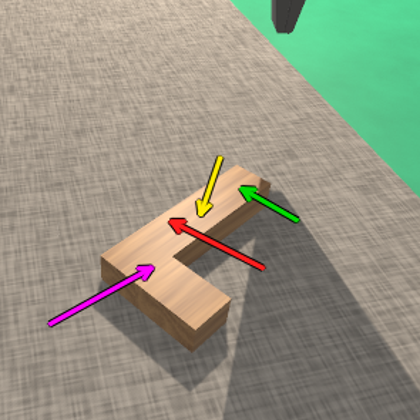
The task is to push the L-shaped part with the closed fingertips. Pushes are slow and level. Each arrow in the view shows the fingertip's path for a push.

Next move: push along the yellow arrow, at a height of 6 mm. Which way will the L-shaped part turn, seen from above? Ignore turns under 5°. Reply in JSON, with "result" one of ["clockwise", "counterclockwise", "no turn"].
{"result": "clockwise"}
